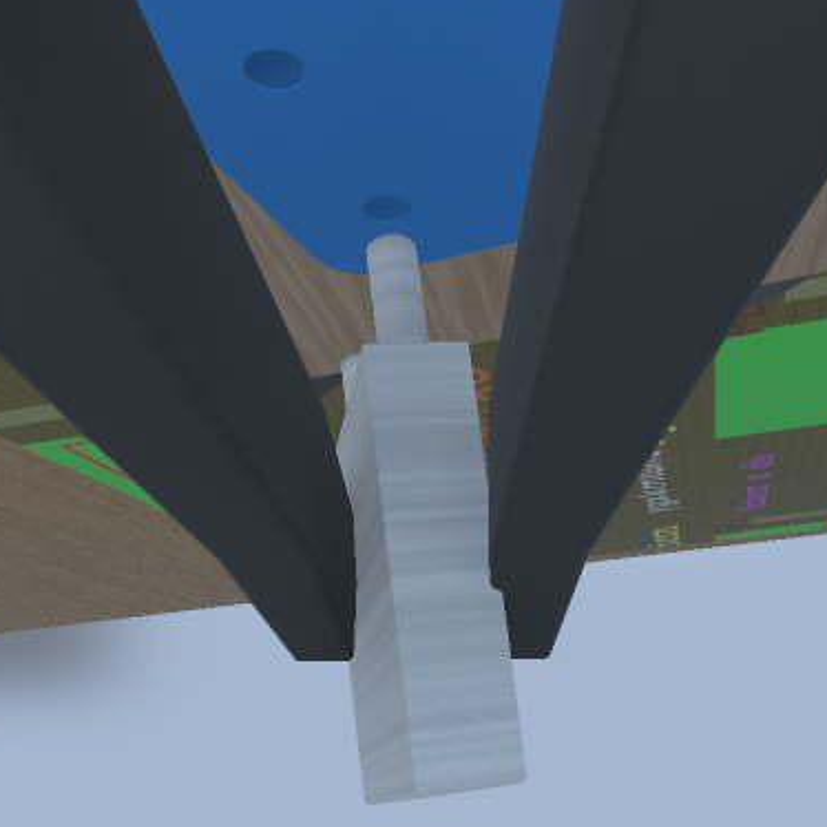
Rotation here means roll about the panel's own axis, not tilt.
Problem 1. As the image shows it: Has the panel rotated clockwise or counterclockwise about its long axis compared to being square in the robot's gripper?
Clockwise
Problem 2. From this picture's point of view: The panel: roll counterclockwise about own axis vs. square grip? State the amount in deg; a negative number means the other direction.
-13
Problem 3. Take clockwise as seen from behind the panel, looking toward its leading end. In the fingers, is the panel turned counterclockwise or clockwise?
Clockwise
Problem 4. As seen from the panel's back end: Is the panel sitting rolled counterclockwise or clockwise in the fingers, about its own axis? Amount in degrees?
13° clockwise
